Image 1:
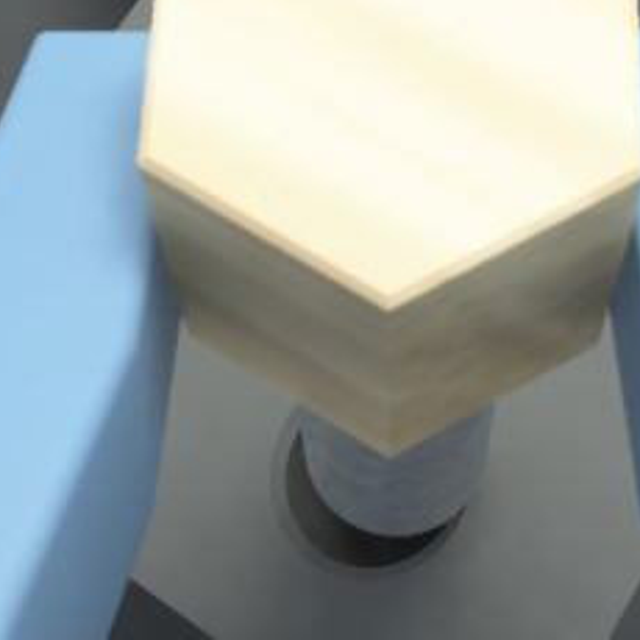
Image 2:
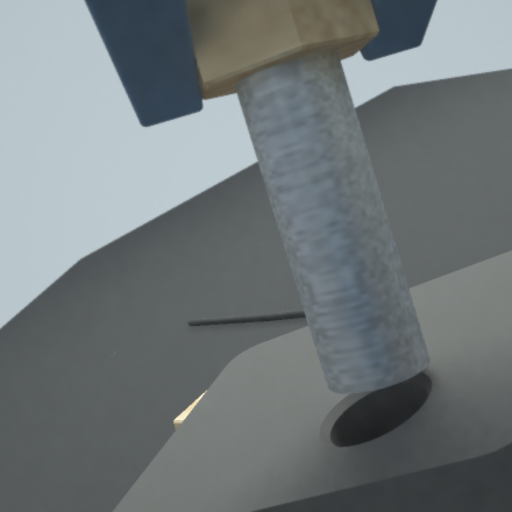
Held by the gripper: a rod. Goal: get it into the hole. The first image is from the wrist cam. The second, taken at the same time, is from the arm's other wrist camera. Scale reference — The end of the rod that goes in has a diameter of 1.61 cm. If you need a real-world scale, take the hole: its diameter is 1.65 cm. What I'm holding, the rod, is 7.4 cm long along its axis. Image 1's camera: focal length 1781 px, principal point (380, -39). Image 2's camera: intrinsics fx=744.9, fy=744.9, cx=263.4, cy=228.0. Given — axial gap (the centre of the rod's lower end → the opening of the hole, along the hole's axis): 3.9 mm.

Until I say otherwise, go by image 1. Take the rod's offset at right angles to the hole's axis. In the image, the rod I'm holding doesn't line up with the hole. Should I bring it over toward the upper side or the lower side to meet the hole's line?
lower
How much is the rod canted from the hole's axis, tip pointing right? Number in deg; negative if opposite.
-12.1
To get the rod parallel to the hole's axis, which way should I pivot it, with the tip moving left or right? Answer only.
Right
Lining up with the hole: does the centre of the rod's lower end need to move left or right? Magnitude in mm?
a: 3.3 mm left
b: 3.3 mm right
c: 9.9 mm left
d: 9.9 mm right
a
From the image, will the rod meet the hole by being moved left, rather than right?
Yes
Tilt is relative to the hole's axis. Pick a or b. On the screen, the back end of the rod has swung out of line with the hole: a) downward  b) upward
b
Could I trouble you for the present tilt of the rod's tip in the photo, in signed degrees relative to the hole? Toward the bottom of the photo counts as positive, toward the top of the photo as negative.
+3.4°
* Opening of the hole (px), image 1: (369, 470)
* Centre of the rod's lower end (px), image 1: (396, 442)
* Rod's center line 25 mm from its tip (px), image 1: (395, 348)
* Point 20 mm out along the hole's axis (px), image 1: (314, 418)
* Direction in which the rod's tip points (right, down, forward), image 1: [0.01, 0.52, 0.86]
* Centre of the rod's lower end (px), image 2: (378, 372)
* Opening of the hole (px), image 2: (374, 407)
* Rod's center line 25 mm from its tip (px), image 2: (330, 216)
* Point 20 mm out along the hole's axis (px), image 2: (312, 294)
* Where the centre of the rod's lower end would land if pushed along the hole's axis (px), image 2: (389, 393)
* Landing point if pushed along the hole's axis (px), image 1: (405, 452)
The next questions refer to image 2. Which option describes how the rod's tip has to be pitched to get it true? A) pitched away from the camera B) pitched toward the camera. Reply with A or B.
A
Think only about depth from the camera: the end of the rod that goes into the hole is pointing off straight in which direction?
Toward the camera
